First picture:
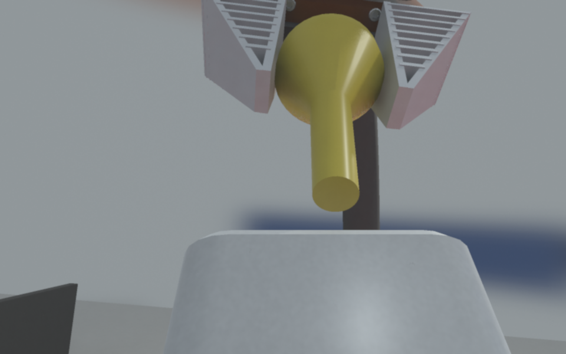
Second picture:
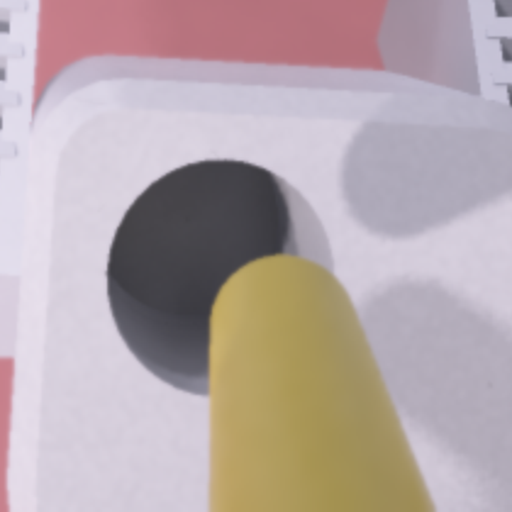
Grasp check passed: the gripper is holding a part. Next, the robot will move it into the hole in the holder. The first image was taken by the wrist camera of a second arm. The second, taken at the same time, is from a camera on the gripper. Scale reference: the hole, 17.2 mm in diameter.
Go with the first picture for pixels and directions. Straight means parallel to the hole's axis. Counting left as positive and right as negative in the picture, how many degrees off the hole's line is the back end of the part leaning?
-2°
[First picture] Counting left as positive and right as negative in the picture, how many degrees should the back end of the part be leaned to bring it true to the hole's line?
2°
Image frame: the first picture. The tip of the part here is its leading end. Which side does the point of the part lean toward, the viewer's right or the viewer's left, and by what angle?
The viewer's left, 2°
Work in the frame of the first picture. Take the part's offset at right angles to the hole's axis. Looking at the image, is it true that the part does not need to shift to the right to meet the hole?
No
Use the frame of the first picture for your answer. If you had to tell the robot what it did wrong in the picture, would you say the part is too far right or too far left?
I'd say it's too far left.
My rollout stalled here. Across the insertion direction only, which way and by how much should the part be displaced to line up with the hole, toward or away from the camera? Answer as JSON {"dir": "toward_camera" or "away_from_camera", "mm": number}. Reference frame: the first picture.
{"dir": "away_from_camera", "mm": 0.6}
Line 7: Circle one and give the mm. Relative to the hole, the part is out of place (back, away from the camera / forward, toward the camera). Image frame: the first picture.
Forward, toward the camera, 0.6 mm
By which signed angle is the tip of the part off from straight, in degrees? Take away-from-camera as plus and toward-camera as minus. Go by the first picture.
-11°
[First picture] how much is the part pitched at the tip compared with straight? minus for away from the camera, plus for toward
+11°
